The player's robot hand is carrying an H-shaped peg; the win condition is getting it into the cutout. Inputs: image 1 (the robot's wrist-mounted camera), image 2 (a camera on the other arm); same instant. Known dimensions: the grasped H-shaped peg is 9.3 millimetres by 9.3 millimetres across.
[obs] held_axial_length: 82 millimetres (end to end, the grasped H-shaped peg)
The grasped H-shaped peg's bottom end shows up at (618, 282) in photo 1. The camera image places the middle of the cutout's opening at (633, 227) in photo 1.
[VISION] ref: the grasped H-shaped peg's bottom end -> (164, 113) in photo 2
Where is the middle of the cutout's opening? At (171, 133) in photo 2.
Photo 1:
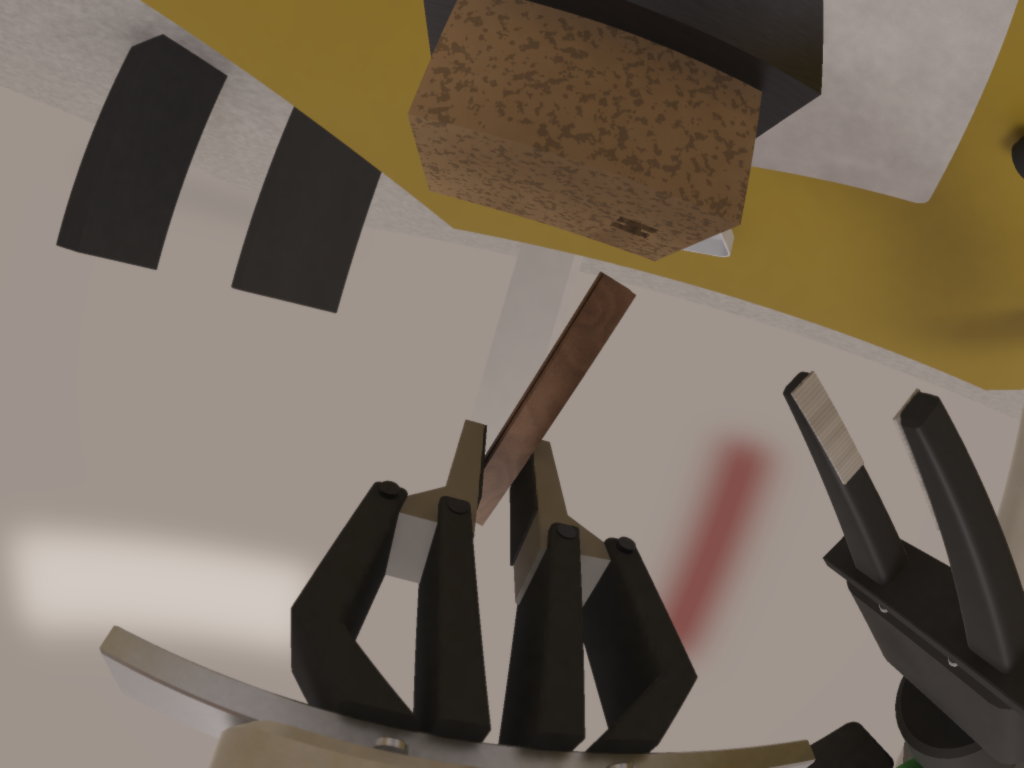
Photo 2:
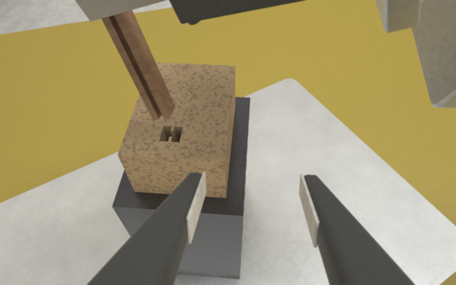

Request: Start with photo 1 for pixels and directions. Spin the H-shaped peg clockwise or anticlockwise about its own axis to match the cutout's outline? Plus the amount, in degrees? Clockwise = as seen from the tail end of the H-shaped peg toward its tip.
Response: anticlockwise, 2 degrees

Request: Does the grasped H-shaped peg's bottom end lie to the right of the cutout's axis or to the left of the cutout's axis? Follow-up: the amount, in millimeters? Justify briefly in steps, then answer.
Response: Tip at (618, 282), cutout at (633, 227)
Gap along the axis ≈ 15.4 mm
Pushed straight in, it lands at (632, 228)
Its miss has a component of 1.1 px to the left
Scale that way ≈ 3.77 px/mm
Offset = 1.1 / 3.77 = 0.3 mm
Final answer: left, 0.3 mm

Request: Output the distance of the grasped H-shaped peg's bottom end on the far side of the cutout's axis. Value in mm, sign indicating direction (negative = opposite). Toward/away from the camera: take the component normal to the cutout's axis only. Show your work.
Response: Photo 1: tip at (618, 282), cutout at (633, 227)
Photo 2: tip at (164, 113), cutout at (171, 133)
Let g be the gap along the axis, d the offset away from photo 1's camera, and s the offset to the right in photo 1
s ≈ -0.3 mm
In photo 1 it looks 15.0 mm out along the axis: 0.95 g + 0.31 d = 15.0
In photo 2 it looks -1.0 mm across the axis (right is positive): -0.99 d - 0.11 s = -1.0
Solving: g = 15.4 mm, d = 1.0 mm
Final answer: 1.0

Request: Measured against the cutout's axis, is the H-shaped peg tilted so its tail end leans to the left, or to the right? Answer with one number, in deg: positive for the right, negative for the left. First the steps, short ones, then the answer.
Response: Tip at (618, 282)
50 mm back along its center line: (522, 432)
If it were straight, that would be at (564, 465)
The difference has a component of 52.3 px to the left
At about 3.63 px/mm, that's 52.3 / 3.63 = 14.4 mm
Its tail end leans asin(14.4 / 50) = 17° that way, so its tip points to the right
Final answer: -17

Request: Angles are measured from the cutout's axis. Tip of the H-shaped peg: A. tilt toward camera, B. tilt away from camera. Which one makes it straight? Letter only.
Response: B

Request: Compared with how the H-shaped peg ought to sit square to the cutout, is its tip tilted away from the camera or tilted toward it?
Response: Toward it
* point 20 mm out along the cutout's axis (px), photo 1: (614, 298)
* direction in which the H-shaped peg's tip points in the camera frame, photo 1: [0.50, -0.81, -0.32]
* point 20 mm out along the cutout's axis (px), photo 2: (165, 106)
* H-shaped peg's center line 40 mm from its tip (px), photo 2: (127, 35)
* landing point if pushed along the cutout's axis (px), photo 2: (169, 133)

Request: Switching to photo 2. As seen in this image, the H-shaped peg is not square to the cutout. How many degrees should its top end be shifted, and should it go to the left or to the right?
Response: 11 degrees, to the right

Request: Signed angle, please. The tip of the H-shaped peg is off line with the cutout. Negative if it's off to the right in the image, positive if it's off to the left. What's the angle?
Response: -11°
